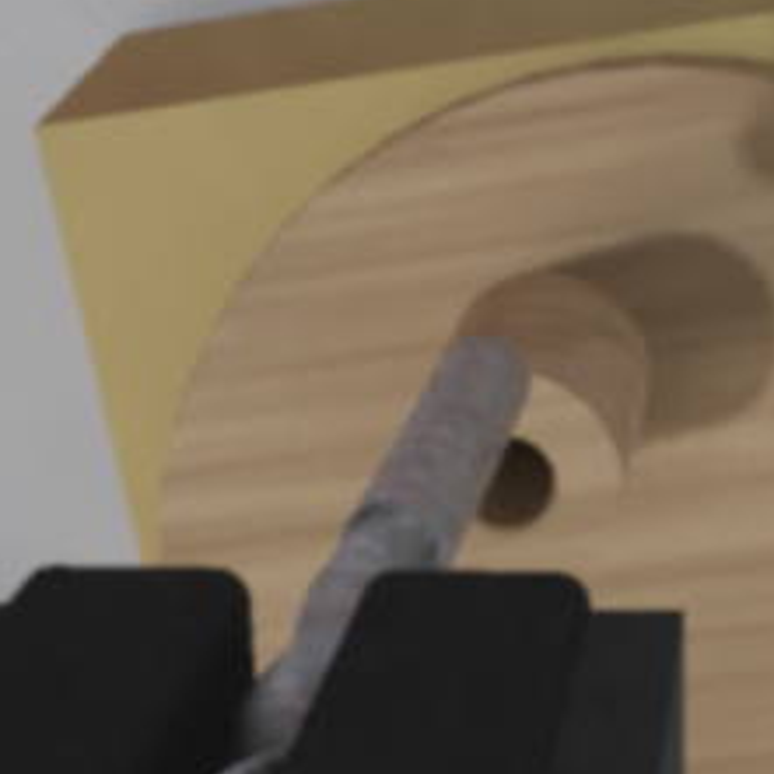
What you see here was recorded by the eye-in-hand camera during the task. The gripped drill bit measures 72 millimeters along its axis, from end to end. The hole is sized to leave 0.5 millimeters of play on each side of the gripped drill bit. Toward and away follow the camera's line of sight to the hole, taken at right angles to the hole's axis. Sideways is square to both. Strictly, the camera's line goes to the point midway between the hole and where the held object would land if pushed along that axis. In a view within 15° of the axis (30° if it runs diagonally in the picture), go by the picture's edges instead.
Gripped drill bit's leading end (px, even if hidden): (485, 379)
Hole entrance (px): (506, 483)
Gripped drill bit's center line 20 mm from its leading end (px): (432, 480)
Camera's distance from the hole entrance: 20.1 cm
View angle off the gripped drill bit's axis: 18 degrees
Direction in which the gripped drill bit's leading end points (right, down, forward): [0.02, -0.34, 0.94]
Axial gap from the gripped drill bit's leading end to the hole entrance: 17.7 mm
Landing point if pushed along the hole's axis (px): (515, 309)
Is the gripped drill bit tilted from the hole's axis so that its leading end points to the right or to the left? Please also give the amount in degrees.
1 degree right
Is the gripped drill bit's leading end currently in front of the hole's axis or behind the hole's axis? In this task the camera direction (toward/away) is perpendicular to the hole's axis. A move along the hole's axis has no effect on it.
In front
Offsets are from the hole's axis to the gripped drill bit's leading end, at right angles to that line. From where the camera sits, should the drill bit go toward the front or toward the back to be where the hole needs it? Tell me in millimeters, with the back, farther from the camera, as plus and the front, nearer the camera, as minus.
+11.8 mm
